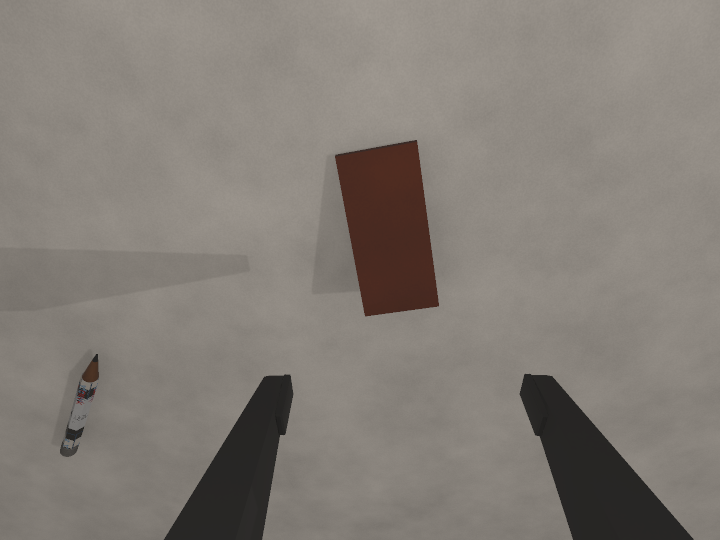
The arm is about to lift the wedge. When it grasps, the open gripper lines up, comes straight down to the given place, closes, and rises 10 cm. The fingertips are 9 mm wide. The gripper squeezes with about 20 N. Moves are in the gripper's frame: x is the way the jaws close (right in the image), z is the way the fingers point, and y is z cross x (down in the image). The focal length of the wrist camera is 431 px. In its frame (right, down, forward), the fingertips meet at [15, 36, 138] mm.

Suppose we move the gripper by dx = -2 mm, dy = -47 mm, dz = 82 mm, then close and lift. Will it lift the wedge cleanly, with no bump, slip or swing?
No
